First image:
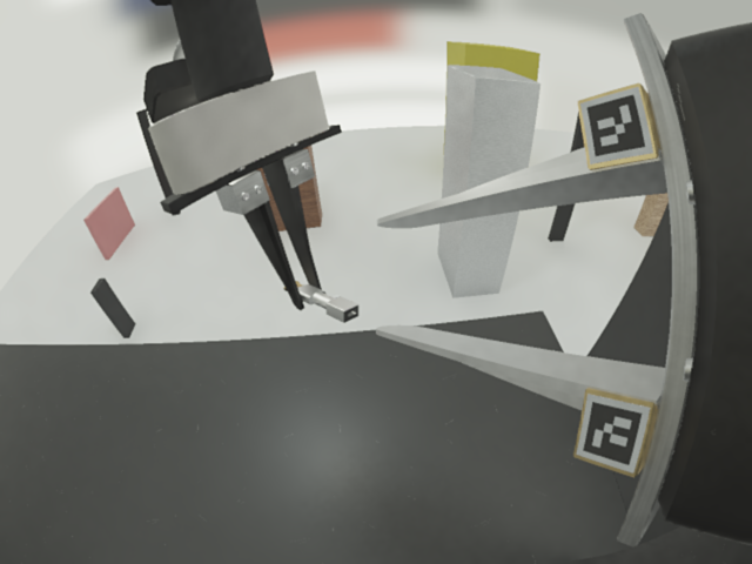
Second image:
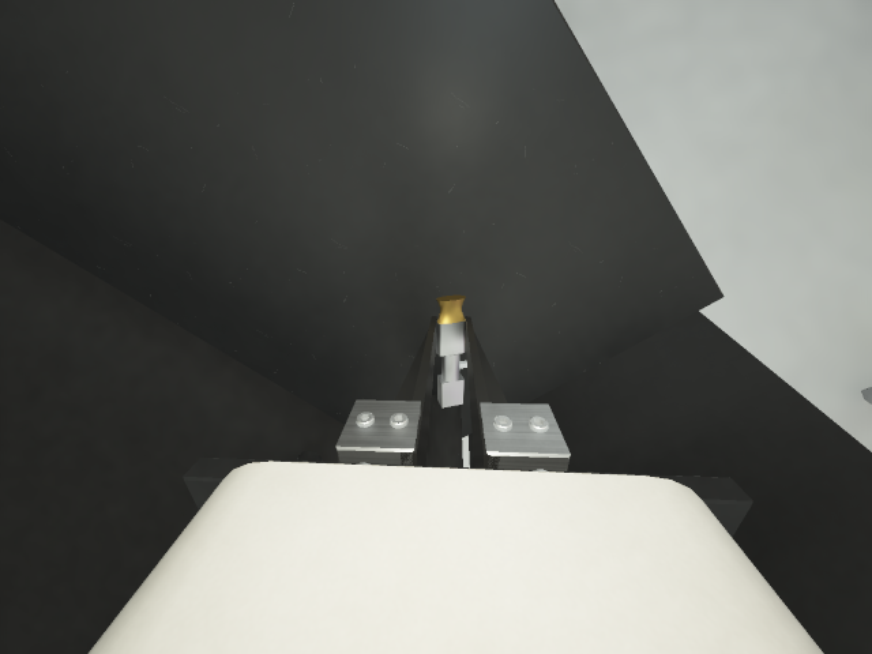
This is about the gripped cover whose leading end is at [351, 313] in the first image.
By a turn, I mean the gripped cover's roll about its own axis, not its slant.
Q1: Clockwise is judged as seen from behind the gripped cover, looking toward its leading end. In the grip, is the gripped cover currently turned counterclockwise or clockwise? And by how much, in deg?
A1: counterclockwise, 18°
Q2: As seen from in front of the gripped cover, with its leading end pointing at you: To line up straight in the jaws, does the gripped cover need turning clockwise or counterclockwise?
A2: counterclockwise
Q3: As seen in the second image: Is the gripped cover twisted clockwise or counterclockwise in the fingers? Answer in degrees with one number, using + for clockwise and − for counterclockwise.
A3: -18
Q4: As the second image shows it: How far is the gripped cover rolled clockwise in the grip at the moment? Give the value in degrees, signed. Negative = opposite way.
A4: -18
